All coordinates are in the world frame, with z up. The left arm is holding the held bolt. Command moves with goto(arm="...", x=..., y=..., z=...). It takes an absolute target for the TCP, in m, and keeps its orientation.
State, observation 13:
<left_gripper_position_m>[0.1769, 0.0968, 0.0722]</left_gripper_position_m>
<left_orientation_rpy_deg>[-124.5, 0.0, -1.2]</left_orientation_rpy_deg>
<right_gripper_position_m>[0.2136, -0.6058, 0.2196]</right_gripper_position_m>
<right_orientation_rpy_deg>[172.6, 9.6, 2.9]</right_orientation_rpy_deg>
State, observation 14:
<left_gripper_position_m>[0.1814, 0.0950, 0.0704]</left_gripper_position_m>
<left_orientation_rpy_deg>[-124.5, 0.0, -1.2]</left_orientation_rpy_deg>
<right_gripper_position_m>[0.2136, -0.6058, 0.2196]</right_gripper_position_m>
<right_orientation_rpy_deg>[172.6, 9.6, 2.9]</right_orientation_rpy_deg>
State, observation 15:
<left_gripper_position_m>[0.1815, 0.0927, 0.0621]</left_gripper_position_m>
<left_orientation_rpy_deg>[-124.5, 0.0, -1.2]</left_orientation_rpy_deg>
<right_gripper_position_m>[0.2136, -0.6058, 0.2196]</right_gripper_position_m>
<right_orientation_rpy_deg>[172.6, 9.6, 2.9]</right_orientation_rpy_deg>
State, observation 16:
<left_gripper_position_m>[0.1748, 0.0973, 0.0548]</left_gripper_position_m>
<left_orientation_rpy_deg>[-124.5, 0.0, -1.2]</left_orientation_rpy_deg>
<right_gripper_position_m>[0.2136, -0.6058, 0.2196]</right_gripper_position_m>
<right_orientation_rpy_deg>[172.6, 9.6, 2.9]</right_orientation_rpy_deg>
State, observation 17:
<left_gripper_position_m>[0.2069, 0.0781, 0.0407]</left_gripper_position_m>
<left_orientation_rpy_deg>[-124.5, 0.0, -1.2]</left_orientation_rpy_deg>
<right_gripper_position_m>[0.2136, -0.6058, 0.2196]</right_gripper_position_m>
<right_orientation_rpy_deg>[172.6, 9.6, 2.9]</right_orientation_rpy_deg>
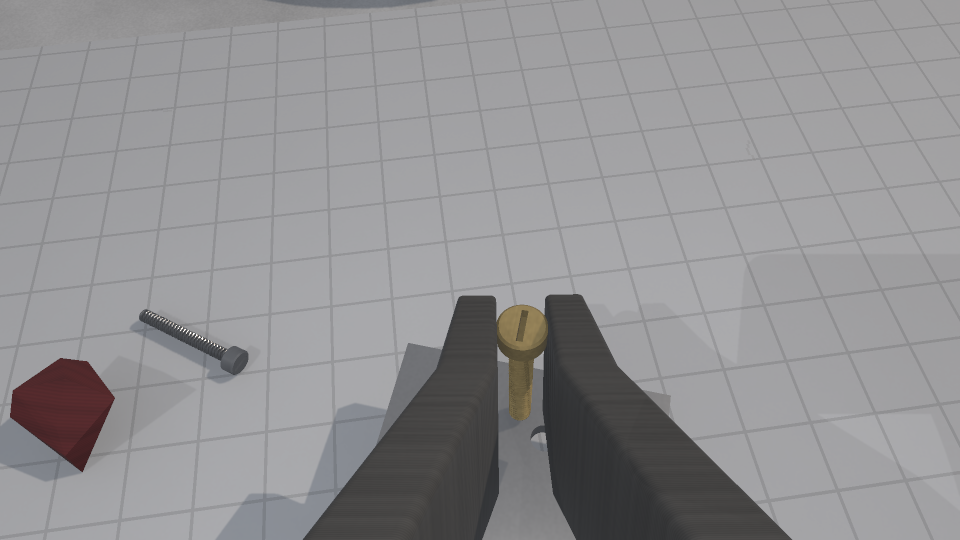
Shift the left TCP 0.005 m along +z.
goto(arm="left", x=0.2069, y=0.0781, z=0.0457)

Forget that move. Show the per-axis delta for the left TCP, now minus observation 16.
[0.0321, -0.0192, -0.0141]
